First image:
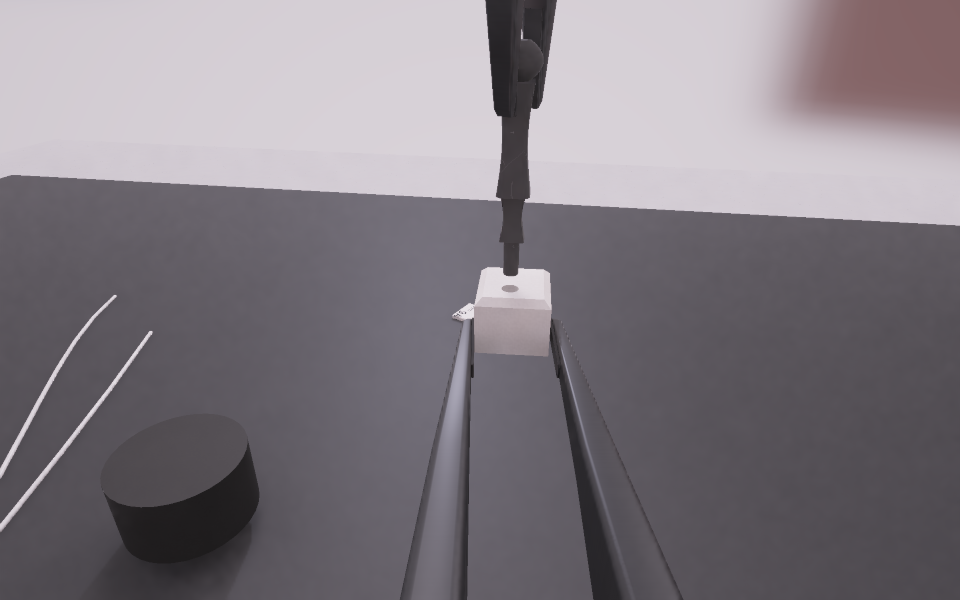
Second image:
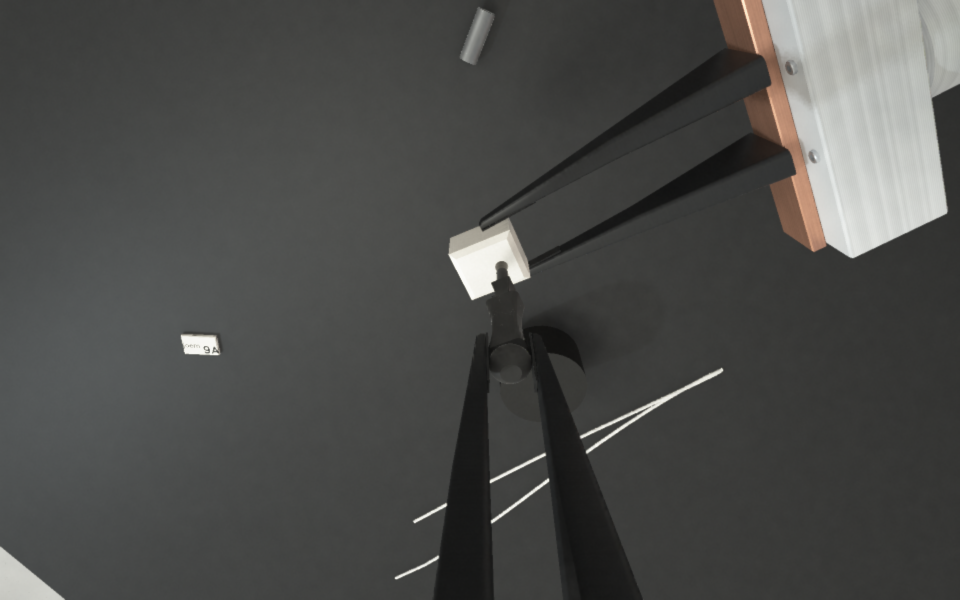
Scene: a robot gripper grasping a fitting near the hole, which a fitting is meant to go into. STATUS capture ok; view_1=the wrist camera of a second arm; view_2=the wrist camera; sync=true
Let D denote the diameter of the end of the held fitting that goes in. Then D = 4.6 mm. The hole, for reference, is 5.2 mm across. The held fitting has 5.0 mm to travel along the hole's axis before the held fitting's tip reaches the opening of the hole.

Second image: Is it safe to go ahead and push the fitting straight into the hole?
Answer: Yes. It's lined up and straight, so guide it straight in.
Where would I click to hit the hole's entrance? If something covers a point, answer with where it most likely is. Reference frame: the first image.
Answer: (510, 288)
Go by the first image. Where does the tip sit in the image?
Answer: (510, 273)
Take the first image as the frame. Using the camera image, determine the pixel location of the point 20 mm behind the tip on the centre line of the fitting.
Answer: (512, 208)
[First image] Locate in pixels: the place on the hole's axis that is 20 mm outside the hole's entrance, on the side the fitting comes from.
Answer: (512, 225)
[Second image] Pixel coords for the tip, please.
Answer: (502, 272)
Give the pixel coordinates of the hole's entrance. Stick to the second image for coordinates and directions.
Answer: (501, 266)
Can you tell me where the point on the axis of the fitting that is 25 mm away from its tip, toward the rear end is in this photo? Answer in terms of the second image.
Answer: (505, 306)
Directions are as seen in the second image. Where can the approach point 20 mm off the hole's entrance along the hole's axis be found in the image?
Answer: (503, 292)
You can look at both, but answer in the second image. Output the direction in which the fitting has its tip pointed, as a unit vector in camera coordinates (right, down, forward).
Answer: [-0.01, -0.50, 0.87]
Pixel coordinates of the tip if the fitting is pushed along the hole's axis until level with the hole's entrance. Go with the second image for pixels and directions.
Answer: (501, 266)
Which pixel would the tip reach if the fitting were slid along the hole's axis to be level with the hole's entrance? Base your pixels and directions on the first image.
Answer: (510, 288)
